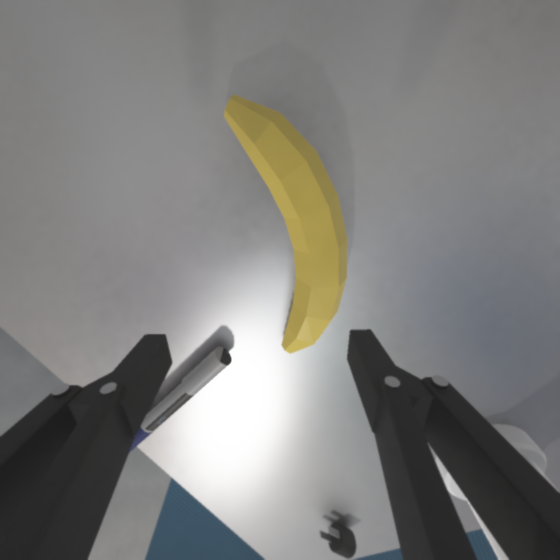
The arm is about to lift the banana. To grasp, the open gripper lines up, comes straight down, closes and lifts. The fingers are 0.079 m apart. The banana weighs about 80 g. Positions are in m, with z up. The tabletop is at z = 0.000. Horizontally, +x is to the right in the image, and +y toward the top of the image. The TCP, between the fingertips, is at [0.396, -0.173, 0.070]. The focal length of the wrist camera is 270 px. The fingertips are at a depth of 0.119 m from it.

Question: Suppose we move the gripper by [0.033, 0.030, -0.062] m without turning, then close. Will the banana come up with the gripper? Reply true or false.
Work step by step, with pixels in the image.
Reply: Open fingertips: [252, 242] and [383, 239]
Their height above the table: 0.008 m
Way in: clear.
The fingers overlap it by 0.019 m from their tips.
Width at the pads: 0.034 m
Once gripped, the pads press on it about 5° from head-on.
Weight: about 80 g
Center of mass: [306, 245], 0.008 m horizontally from the middle of where it's gripped
The pads can hold that.
Answer: true
